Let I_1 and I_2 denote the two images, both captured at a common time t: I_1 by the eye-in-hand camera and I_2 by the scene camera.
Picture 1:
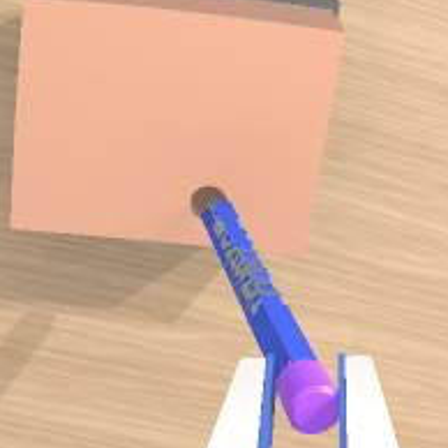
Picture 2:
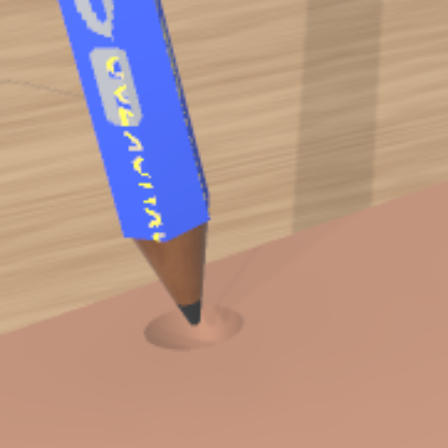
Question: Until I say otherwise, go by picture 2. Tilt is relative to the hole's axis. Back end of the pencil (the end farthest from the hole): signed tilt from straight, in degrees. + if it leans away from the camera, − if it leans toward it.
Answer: -7°

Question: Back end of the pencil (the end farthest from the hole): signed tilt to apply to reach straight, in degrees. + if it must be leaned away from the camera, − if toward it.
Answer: 7°

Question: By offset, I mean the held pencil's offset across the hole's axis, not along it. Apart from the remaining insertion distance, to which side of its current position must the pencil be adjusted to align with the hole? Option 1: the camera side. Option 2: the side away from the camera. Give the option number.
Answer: 2

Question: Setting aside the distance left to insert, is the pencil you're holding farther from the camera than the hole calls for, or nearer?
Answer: Nearer

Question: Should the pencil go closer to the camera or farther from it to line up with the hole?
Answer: Farther

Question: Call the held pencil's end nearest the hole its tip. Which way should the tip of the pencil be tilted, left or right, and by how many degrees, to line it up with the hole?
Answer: Left, 6 degrees

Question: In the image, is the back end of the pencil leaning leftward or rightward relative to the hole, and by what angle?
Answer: Leftward, 6°
